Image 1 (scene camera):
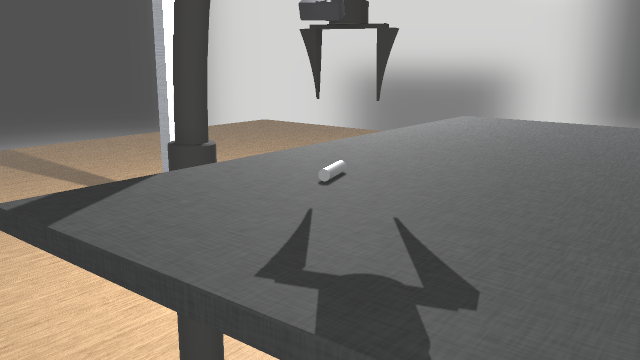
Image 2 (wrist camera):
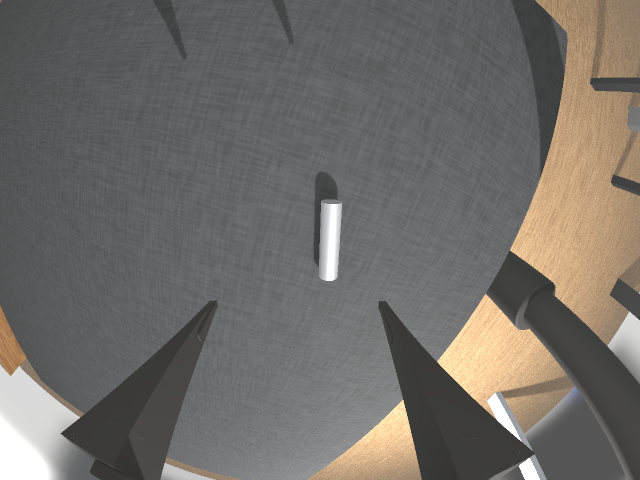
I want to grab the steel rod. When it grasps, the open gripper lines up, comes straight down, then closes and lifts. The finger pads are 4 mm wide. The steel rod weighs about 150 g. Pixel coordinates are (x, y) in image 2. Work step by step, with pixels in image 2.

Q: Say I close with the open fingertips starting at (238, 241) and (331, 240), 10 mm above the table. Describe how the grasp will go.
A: Way in: a finger hits the steel rod at (332, 241).
Answer: A finger hits the steel rod on the way in.
